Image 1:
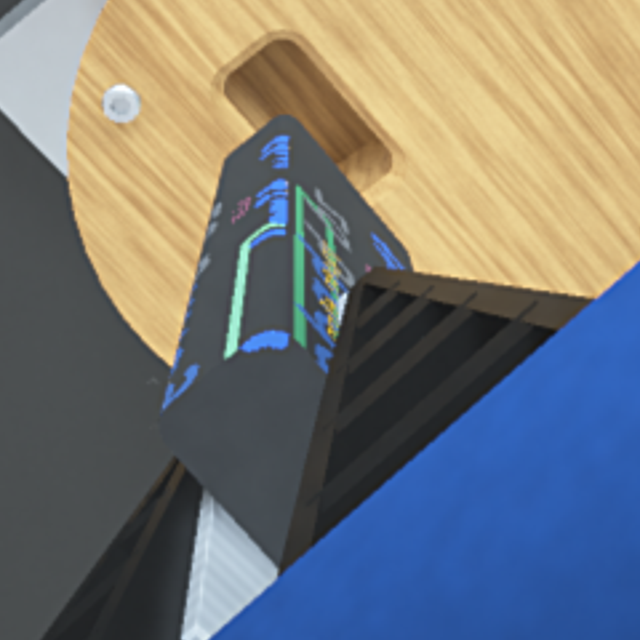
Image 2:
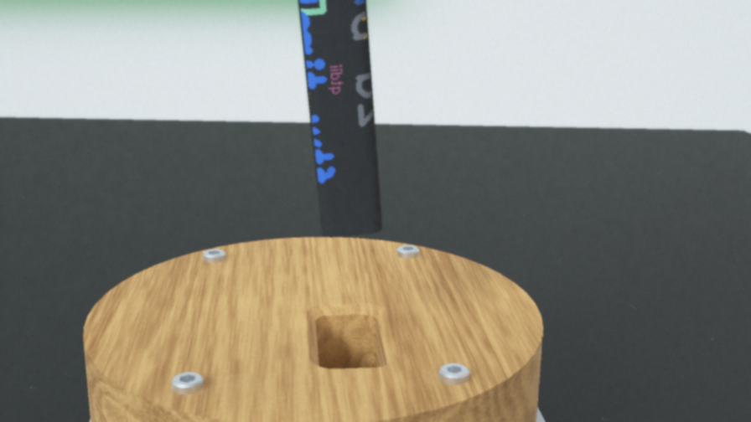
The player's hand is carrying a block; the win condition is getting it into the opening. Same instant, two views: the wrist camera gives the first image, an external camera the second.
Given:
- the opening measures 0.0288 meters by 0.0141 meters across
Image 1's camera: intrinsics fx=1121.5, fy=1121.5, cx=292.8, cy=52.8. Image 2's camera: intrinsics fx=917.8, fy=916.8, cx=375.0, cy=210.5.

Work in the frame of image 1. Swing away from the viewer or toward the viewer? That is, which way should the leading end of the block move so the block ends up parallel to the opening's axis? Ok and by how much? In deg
Toward, 9°

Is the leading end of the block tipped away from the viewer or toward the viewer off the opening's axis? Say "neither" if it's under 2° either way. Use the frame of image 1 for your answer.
Away

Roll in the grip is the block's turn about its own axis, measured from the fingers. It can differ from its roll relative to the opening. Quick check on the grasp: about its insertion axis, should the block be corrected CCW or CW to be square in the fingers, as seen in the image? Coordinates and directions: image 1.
CCW

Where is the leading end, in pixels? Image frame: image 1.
(316, 213)

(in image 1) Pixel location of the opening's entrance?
(309, 130)

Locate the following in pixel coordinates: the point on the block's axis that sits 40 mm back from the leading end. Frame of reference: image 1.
(324, 344)

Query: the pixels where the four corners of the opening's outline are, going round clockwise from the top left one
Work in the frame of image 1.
(213, 89), (285, 33), (402, 169), (332, 221)

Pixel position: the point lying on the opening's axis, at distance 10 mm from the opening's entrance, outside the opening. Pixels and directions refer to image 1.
(310, 156)

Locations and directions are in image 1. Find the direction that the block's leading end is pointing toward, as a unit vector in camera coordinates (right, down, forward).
[0.00, -0.17, 0.99]

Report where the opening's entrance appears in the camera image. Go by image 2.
(349, 333)

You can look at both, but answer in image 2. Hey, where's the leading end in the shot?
(348, 207)

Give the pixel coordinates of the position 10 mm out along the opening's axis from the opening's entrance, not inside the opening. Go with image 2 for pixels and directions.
(349, 290)

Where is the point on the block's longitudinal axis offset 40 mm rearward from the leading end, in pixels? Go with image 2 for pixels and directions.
(331, 15)

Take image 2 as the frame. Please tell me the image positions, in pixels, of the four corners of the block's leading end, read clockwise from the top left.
(316, 184), (370, 179), (383, 232), (321, 238)

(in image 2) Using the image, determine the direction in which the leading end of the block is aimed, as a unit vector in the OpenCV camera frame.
[0.07, 0.90, 0.42]

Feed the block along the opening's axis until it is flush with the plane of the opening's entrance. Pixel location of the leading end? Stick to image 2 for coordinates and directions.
(347, 333)

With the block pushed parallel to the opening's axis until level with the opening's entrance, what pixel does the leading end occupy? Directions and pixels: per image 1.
(311, 128)

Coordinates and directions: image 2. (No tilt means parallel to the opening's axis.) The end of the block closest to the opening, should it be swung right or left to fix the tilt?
It should be swung left.

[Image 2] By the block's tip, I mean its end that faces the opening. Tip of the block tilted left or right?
Right
